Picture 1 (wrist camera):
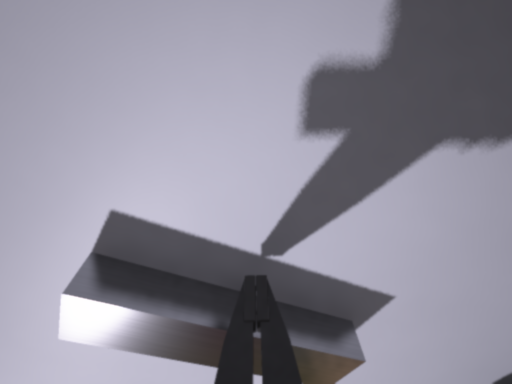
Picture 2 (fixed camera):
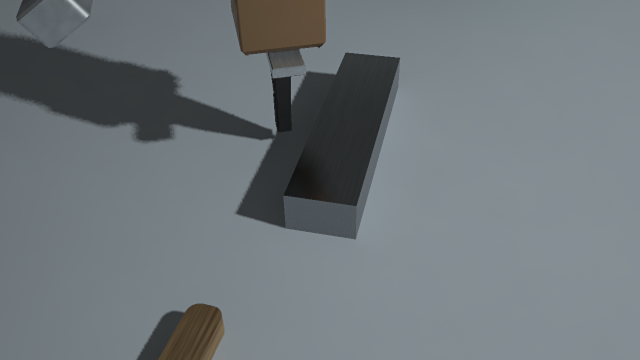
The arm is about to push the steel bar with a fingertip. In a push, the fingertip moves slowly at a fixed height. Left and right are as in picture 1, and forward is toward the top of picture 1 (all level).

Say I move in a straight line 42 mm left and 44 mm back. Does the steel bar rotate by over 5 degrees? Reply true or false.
true

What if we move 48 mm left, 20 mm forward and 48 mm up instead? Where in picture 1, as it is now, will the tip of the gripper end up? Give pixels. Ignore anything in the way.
(102, 371)
